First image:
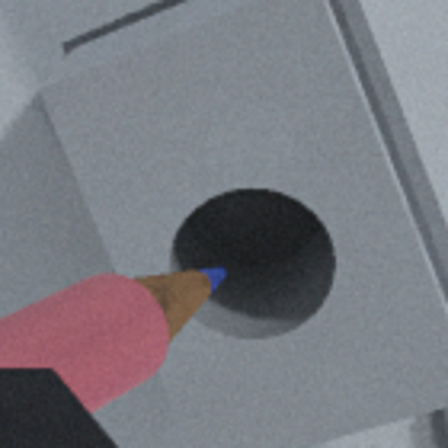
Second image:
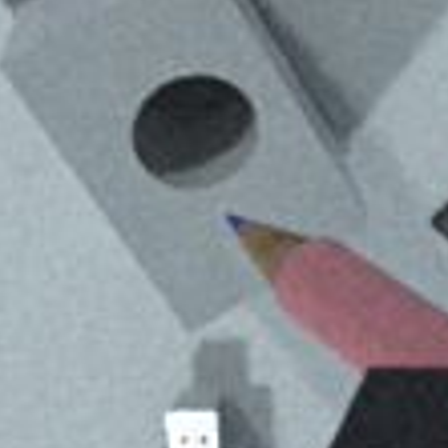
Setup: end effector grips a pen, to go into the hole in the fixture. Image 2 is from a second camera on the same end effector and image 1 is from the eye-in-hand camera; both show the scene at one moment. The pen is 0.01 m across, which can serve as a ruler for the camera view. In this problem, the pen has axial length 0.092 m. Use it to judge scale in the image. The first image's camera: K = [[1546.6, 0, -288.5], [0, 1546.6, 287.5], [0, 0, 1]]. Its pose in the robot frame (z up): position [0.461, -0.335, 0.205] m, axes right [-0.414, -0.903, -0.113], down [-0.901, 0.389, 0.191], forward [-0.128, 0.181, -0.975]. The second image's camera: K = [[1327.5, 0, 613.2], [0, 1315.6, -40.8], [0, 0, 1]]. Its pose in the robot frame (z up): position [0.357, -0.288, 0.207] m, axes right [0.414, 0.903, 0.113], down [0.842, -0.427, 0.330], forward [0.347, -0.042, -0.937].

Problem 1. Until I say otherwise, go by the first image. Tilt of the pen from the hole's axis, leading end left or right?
Right
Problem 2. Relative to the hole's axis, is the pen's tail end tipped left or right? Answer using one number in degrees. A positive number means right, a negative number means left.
-21
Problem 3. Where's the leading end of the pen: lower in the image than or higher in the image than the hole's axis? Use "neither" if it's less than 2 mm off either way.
Higher
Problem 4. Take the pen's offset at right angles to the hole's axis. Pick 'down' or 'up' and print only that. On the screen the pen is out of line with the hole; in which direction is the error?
up
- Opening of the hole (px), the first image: x=251, y=264
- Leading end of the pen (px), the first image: x=220, y=272
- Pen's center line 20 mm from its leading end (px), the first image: x=126, y=323
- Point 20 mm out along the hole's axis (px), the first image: x=247, y=320
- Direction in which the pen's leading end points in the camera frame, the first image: [0.65, -0.23, 0.73]
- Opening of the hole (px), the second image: x=196, y=132
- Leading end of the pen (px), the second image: x=229, y=217
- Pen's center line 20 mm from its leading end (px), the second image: x=304, y=271
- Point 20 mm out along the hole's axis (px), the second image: x=202, y=185
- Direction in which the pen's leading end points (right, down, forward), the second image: [-0.65, -0.17, 0.74]
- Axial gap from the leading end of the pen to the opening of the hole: 20 mm
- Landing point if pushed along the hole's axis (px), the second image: x=219, y=160
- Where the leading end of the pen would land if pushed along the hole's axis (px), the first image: x=227, y=221
